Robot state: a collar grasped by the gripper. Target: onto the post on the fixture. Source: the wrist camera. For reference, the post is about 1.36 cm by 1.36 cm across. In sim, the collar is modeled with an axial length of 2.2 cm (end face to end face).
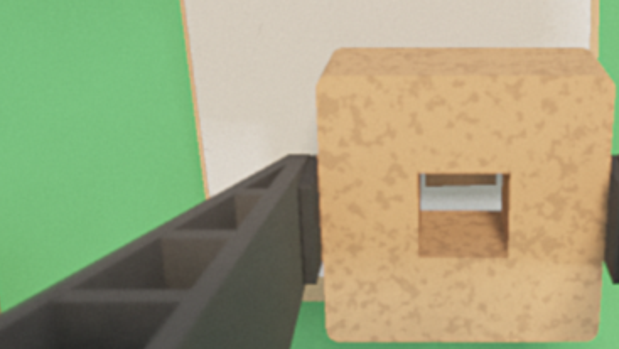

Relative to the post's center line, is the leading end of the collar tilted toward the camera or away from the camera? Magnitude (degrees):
0°
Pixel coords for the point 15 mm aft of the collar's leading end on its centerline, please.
(462, 201)
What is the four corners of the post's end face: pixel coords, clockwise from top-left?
(422, 118), (495, 116), (496, 185), (425, 187)
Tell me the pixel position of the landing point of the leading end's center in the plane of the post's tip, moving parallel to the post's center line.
(460, 156)
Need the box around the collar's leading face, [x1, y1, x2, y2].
[329, 46, 594, 285]
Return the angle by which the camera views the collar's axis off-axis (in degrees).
19
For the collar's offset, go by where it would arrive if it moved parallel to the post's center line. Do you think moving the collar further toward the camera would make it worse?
No
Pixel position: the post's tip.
(460, 152)
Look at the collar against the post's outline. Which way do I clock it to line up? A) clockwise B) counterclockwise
B
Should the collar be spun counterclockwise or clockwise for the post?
Counterclockwise
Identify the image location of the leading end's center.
(461, 172)
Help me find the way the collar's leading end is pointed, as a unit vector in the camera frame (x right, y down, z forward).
[0.00, -0.36, 0.93]
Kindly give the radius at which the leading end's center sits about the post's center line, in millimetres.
0.9
